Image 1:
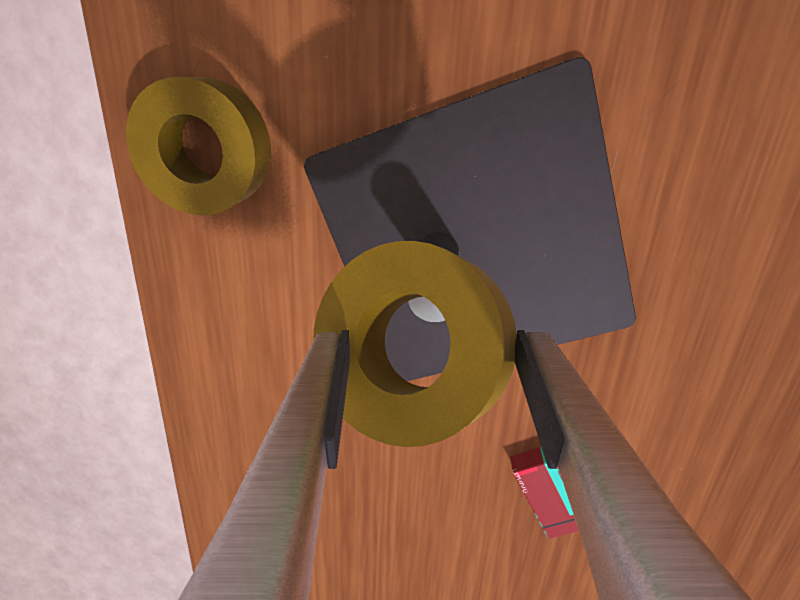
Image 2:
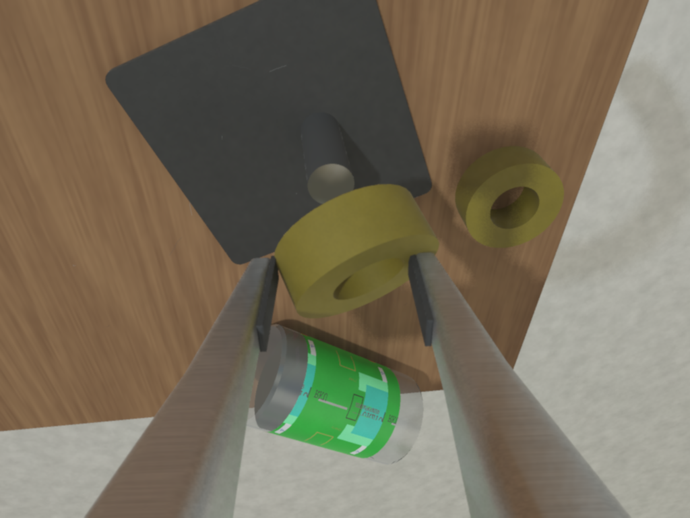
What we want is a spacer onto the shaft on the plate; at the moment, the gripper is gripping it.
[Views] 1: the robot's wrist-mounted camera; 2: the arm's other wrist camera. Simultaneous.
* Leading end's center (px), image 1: (426, 341)
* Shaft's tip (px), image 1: (434, 298)
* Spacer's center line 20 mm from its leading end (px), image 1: (400, 342)
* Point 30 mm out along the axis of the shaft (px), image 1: (431, 337)
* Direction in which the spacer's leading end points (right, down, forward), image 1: [0.39, 0.05, 0.92]
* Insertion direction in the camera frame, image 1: [0.10, -0.42, 0.90]
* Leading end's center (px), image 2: (344, 231)
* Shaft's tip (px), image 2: (331, 185)
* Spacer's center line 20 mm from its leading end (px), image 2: (368, 279)
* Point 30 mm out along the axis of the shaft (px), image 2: (339, 227)
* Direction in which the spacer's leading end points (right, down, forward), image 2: [-0.42, -0.84, 0.36]
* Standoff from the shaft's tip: 32.8 mm
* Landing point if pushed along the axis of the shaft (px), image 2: (334, 185)
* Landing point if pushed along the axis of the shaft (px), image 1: (430, 297)

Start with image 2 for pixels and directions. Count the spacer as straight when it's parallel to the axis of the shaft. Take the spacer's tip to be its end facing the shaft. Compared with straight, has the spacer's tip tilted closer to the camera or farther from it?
Closer to the camera.

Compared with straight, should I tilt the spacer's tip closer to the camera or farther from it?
Farther from the camera.

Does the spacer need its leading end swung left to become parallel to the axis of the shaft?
No

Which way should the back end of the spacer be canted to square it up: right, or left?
It should be canted left.

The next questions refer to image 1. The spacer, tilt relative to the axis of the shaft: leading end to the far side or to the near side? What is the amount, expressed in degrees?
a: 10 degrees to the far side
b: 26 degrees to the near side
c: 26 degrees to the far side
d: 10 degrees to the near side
c
